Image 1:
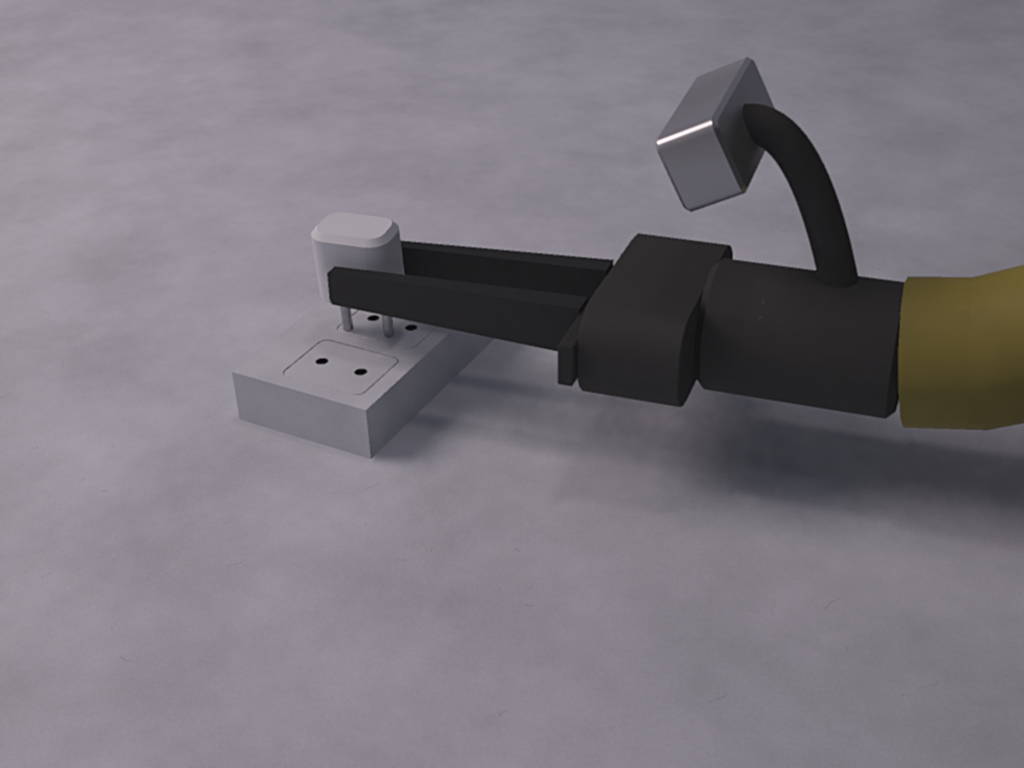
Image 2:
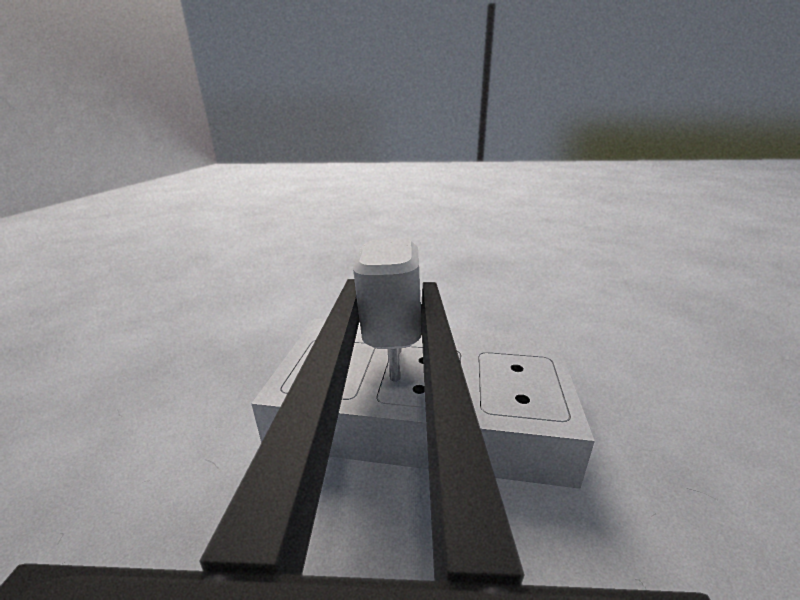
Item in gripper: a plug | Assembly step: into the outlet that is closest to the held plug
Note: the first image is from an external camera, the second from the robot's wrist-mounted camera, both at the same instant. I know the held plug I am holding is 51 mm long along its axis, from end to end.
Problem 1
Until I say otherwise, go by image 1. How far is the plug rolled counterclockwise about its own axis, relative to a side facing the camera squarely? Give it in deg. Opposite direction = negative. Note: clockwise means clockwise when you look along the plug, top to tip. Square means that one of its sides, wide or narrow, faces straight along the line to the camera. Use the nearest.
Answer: -29
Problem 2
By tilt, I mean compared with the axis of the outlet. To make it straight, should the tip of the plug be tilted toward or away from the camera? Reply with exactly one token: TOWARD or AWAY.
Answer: TOWARD
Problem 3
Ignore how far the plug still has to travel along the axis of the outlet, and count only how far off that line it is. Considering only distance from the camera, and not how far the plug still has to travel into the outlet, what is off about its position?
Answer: It is too close to the camera
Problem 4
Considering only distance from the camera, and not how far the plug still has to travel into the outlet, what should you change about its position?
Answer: Move it farther from the camera
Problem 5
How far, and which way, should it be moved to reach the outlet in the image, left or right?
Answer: 10.2 mm right
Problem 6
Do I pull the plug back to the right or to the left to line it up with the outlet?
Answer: right
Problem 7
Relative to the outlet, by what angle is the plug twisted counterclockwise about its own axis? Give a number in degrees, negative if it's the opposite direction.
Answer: 8
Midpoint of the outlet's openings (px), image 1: (392, 322)
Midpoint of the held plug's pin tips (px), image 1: (368, 332)
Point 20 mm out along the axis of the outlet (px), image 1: (388, 281)
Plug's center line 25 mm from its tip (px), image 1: (361, 281)
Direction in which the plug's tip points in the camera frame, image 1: [0.05, 0.82, 0.57]
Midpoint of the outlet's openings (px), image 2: (422, 374)
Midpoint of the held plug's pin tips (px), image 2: (396, 364)
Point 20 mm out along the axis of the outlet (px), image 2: (422, 332)
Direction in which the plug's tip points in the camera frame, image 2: [0.06, 0.90, 0.44]
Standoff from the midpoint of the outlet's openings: 0.0003 m
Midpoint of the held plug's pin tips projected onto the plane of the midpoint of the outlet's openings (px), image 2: (396, 365)
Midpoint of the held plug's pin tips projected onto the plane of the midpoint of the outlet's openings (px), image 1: (368, 333)
